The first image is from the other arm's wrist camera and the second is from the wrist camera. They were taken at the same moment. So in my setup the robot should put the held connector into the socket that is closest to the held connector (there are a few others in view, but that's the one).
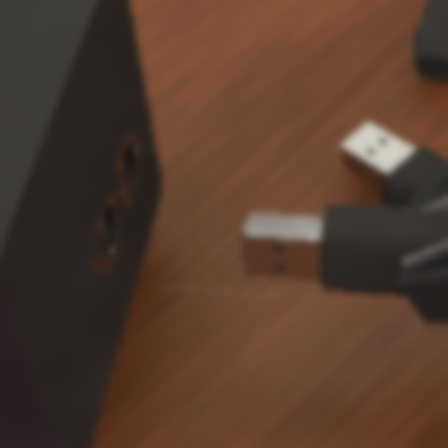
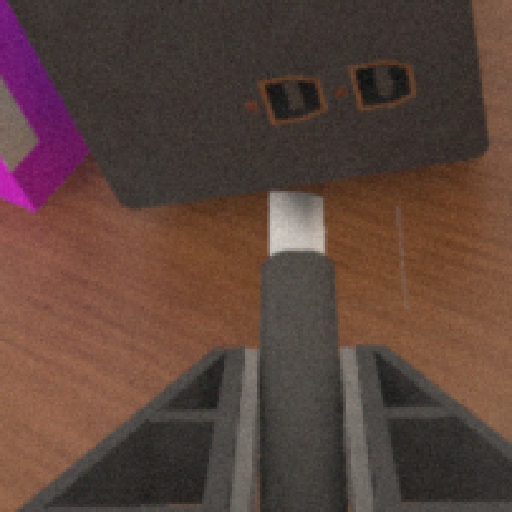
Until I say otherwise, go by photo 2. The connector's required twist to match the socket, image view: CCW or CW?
CCW

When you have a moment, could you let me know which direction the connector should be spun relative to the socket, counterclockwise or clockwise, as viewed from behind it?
Counterclockwise
